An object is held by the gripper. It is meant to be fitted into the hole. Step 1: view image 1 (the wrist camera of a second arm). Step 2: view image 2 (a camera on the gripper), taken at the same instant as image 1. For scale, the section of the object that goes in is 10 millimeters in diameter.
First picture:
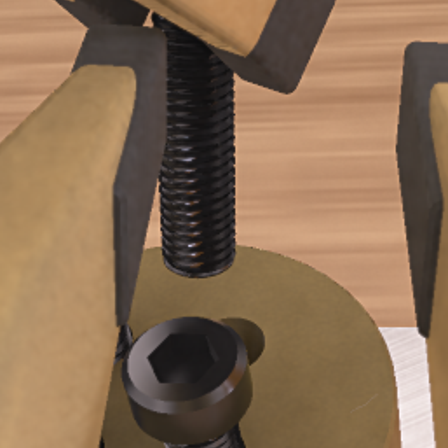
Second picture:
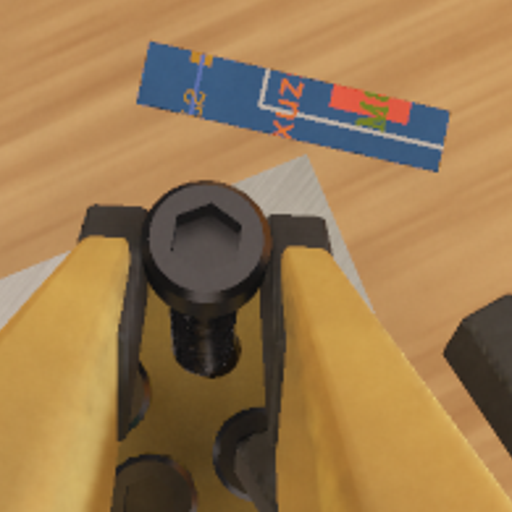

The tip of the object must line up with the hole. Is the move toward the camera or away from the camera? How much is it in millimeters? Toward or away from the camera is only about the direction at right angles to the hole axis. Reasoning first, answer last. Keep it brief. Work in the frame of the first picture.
Lower end at [199, 258], hole at [229, 344]
Gap along the axis ≈ 17.1 mm
Pushed straight in, it lands at [217, 341]
Its miss has a component of 5.4 px away from the camera
Scale that way ≈ 5.26 px/mm
Offset = 5.4 / 5.26 = 1.0 mm
Answer: Toward, 1.0 mm

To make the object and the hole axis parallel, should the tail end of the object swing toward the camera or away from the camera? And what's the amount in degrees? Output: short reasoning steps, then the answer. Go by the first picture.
If it were straight, the object would be seen about 45° from end-on
It's seen about 55° from end-on
Its tail end leans 55 - 45 = 10° away from the camera, so its lower end points toward the camera
Answer: Toward, 10 deg

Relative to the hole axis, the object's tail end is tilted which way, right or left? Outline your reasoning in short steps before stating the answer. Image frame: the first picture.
Lower end at [199, 258]
30 mm back along its center line: [193, 56]
If it were straight, that would be at [160, 82]
The difference has a component of 38.5 px right
At about 8.39 px/mm, that's 38.5 / 8.39 = 4.6 mm
Its tail end leans asin(4.6 / 30) = 9° that way, so its lower end points left
Answer: Right
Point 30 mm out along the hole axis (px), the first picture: [196, 191]
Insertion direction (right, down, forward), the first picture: [0.06, 0.70, 0.71]
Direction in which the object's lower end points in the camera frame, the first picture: [-0.06, 0.82, 0.57]
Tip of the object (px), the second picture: [201, 347]
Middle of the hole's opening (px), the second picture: [212, 349]
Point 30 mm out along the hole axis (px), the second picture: [213, 342]
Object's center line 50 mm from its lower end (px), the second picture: [206, 239]
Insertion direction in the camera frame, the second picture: [-0.08, 0.01, 1.00]
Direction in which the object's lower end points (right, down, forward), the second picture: [-0.09, 0.23, 0.97]
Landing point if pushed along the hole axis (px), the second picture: [202, 350]

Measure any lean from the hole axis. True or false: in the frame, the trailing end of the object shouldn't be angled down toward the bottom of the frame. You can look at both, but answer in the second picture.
False
